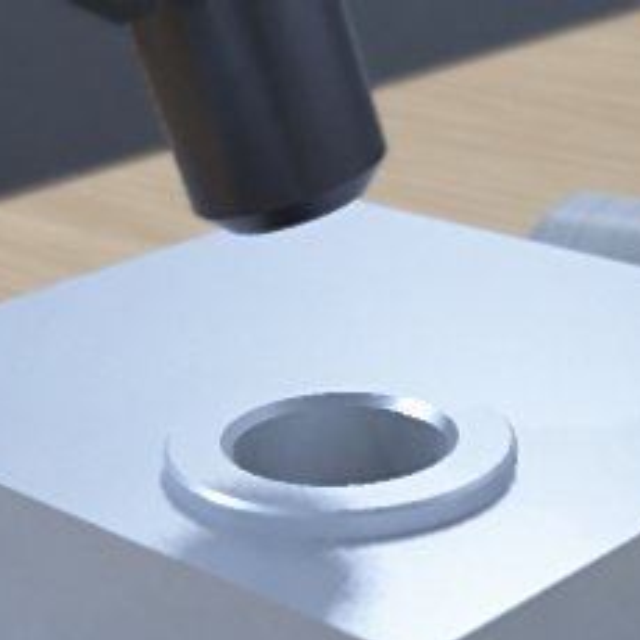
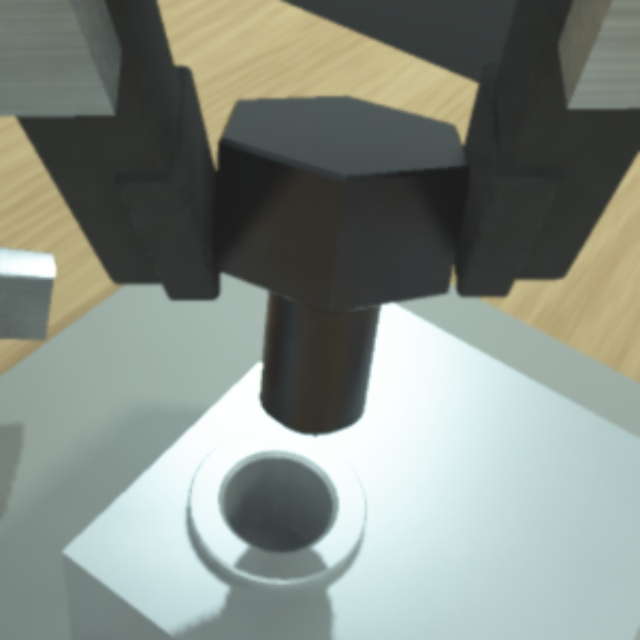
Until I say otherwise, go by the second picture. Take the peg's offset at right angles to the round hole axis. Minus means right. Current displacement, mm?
-2 mm

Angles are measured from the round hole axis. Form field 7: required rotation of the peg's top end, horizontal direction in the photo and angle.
Right, 3.4°

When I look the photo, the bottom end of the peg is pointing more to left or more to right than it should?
right

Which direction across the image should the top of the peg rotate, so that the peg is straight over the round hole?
Right

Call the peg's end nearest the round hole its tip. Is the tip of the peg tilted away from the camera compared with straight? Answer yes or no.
no

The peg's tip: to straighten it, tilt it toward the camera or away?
Away, by 15.1°.

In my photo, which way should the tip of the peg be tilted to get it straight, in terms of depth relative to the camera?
Away from the camera

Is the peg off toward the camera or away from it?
away

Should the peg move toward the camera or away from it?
toward
